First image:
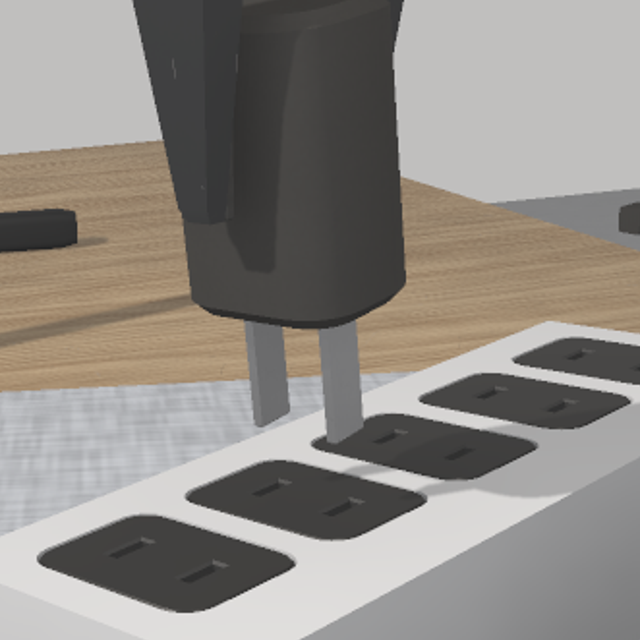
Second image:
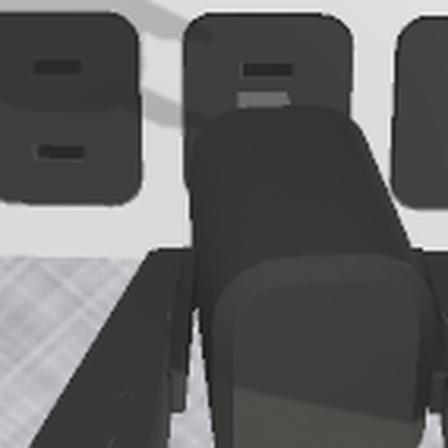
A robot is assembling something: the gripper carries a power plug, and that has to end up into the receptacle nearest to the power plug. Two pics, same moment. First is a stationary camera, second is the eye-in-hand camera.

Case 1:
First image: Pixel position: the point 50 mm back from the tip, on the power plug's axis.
(277,70)

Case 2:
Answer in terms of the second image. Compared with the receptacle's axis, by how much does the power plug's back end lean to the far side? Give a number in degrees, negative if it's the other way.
0

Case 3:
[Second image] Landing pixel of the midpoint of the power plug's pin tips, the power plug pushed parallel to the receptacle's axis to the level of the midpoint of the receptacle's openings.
(261,112)

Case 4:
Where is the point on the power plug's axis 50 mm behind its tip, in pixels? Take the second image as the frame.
(313,341)

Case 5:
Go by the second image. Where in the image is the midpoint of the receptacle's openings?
(266,114)

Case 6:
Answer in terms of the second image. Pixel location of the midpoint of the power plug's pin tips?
(261,141)

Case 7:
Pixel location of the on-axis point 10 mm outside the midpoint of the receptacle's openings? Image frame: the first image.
(303,430)

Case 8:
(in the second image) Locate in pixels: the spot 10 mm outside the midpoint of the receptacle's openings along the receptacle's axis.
(266,142)

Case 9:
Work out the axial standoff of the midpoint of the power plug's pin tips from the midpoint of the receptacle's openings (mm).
10 mm

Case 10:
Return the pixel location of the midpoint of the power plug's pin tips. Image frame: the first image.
(308,428)

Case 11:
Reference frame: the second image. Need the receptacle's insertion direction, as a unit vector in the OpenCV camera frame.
[0.00, -0.37, 0.93]

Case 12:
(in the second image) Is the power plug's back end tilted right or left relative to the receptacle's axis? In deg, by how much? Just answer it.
Right, 6°

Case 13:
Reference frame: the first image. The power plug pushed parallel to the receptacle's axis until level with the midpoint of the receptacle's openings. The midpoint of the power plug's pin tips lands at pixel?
(308,495)

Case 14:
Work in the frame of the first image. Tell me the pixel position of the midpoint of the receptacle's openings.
(304,496)
